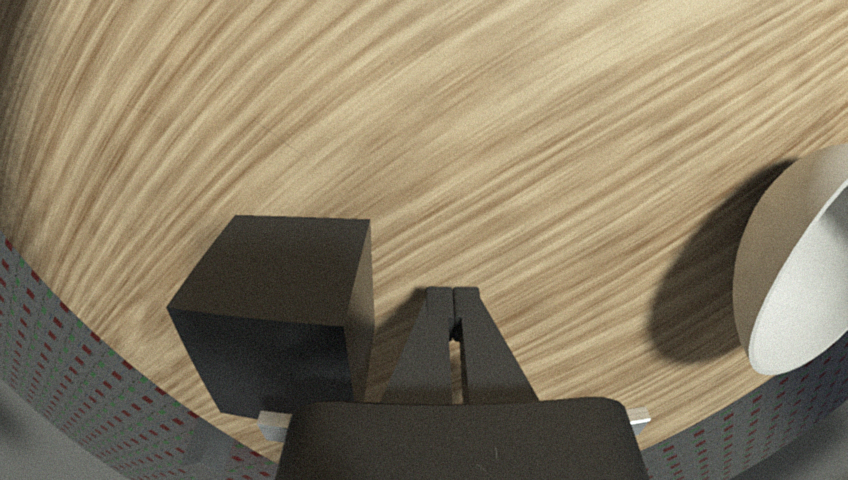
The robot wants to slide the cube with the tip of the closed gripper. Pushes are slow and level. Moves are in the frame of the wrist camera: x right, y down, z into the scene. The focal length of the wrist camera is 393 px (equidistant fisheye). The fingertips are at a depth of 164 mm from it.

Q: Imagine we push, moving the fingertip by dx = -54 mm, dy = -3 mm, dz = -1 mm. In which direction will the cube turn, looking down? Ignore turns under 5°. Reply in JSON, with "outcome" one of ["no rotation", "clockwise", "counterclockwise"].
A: {"outcome": "no rotation"}

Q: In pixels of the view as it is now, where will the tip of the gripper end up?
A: (323, 292)

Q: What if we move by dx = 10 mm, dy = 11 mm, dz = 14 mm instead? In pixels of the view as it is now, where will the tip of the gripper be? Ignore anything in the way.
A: (470, 318)

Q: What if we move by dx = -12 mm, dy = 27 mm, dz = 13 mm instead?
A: (423, 353)
